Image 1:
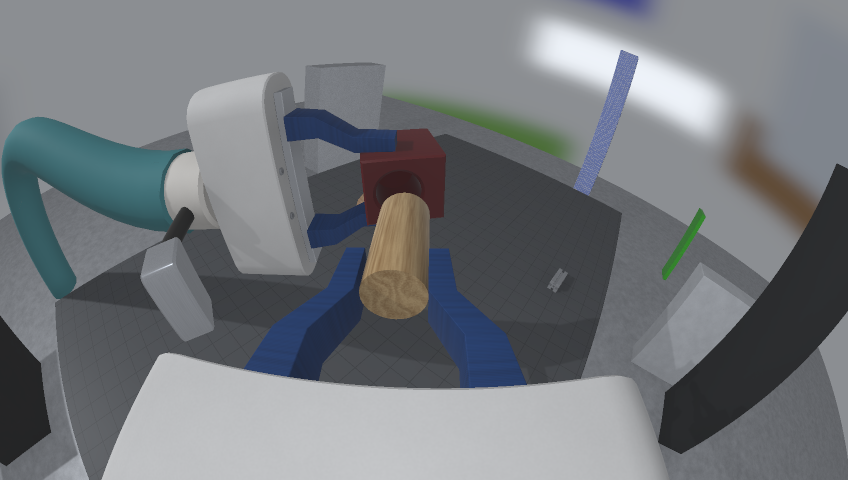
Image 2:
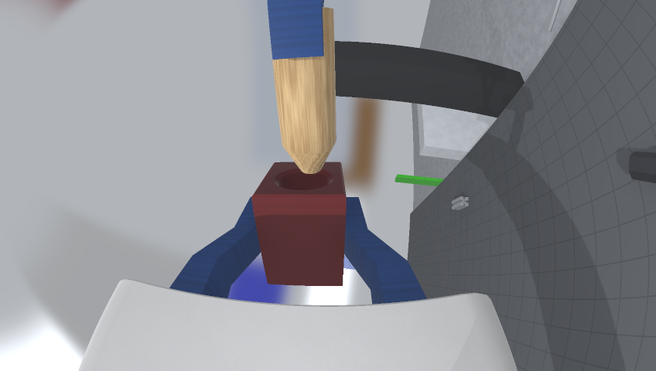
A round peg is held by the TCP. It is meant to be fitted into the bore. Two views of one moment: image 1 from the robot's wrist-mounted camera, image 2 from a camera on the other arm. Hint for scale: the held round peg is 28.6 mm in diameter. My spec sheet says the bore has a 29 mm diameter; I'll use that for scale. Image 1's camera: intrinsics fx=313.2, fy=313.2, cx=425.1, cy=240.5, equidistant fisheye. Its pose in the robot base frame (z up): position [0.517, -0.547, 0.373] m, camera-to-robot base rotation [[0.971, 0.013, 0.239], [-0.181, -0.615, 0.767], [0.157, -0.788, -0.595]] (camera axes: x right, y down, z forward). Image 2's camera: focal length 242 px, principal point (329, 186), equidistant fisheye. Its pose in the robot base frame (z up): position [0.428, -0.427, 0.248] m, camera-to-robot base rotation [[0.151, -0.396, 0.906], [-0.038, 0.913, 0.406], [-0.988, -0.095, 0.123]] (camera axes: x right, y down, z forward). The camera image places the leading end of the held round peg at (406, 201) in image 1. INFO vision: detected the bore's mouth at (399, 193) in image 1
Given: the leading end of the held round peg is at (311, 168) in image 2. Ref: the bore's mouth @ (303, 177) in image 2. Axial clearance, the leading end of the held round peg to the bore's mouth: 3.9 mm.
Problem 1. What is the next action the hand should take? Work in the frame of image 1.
Swing the round peg's tail end 11° right and 4° farther from the camera, pivoting on its tip. Move the round peg 3.5 mm left and 4.5 mm closer to the camera. Then push it straight in.
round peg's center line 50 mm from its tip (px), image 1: (400, 248)
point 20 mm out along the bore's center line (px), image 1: (403, 209)
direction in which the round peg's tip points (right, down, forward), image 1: [0.02, -0.57, 0.82]
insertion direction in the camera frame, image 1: [-0.19, -0.58, 0.79]
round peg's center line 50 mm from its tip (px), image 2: (304, 78)
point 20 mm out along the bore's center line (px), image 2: (302, 142)
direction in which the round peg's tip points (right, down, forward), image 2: [0.03, 0.81, 0.58]
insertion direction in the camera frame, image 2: [0.00, 0.92, 0.40]
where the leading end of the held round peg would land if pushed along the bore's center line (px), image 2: (311, 174)
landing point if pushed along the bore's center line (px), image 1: (406, 198)
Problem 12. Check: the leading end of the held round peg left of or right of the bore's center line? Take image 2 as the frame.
right
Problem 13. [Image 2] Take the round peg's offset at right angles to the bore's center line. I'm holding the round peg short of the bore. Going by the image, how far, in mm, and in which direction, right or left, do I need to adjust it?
4.1 mm, left
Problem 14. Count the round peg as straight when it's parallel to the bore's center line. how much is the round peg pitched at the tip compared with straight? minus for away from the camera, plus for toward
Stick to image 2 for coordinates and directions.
-12°
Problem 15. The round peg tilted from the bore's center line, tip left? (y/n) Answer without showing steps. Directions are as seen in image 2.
no
